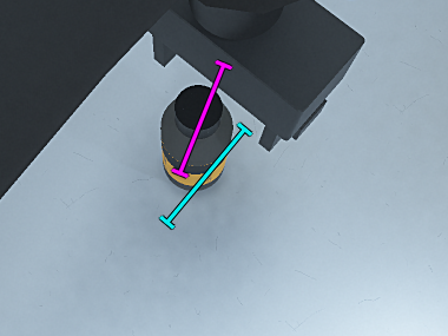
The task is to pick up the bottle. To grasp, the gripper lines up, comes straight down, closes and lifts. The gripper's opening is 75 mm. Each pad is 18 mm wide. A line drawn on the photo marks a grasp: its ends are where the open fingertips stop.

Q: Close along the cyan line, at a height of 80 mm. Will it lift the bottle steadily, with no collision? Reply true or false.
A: false
